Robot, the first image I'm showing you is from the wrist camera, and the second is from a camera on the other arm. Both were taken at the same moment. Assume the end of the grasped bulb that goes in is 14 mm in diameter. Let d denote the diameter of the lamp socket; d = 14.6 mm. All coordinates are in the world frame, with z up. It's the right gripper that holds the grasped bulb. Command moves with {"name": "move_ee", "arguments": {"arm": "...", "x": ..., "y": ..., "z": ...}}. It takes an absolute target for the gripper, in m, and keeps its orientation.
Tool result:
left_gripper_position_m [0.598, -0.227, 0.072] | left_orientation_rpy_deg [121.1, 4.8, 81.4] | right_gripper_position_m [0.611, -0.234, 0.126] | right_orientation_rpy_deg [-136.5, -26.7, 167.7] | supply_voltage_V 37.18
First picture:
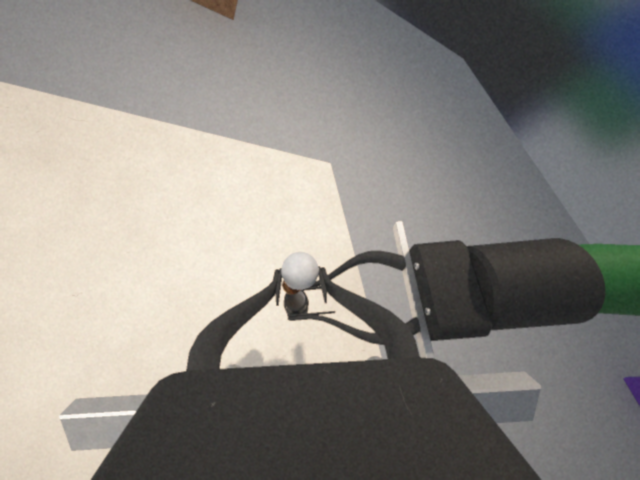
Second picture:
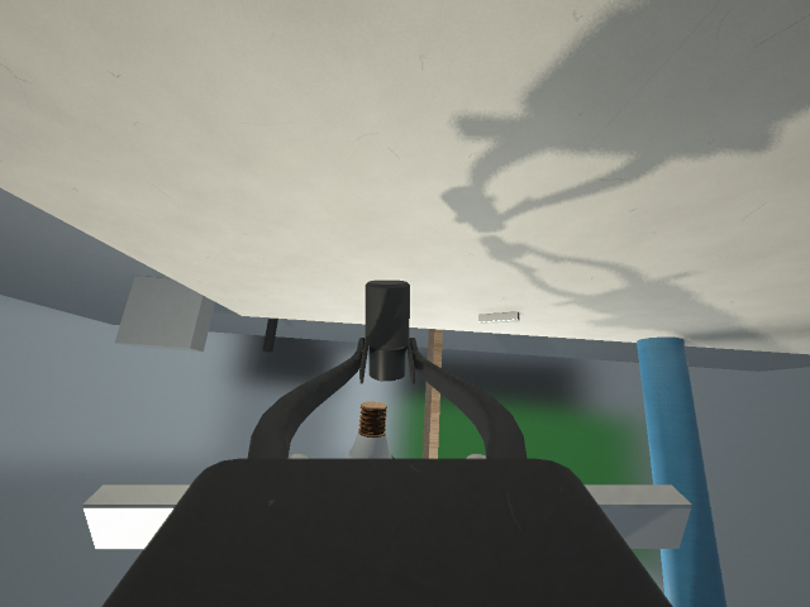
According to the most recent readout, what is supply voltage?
37.18 V

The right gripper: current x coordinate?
0.611
